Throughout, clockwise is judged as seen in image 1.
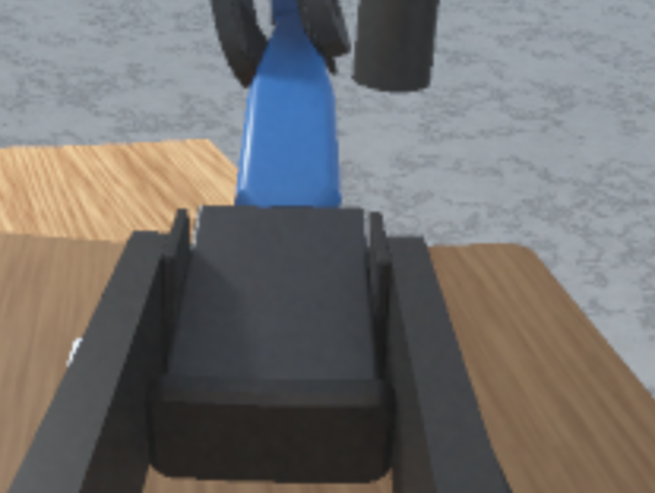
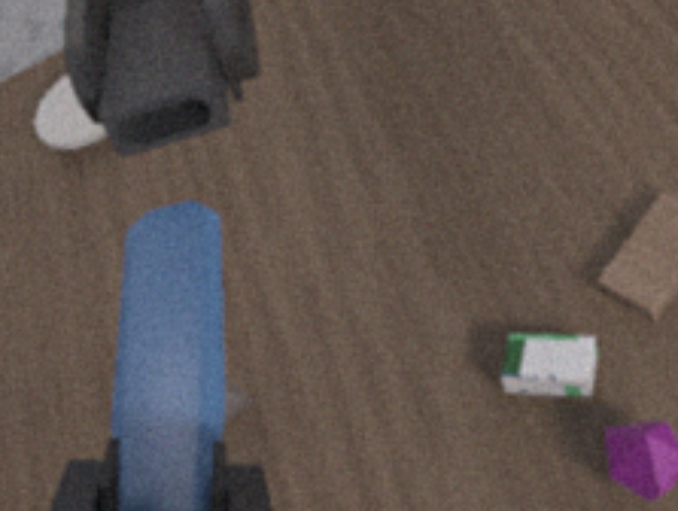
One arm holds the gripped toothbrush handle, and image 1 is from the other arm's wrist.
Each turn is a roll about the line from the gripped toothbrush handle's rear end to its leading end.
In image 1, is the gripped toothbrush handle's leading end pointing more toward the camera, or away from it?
toward
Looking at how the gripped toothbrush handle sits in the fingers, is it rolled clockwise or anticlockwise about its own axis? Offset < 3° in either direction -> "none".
clockwise
